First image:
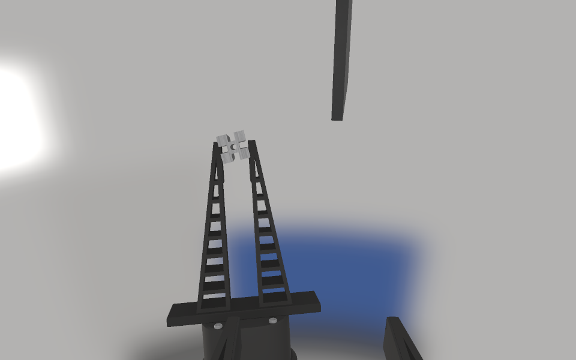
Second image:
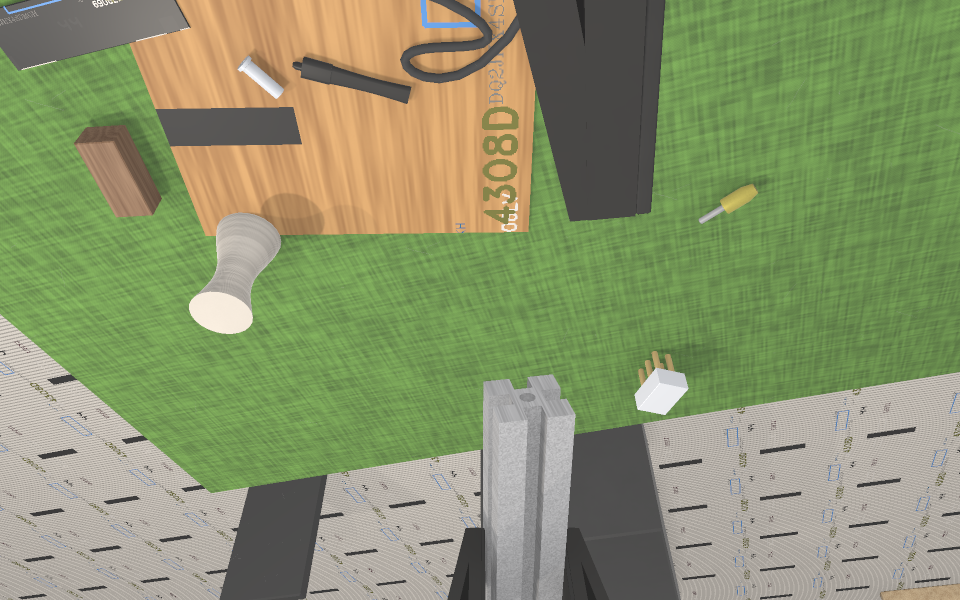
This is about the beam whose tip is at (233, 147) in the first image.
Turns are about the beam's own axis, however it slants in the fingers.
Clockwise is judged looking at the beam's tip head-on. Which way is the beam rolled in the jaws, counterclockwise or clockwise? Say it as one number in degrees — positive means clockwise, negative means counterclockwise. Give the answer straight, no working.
-11
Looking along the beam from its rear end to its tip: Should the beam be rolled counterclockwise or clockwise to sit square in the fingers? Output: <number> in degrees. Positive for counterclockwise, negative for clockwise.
+11
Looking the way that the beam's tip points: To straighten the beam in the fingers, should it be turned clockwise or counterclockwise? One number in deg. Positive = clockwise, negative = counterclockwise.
-11
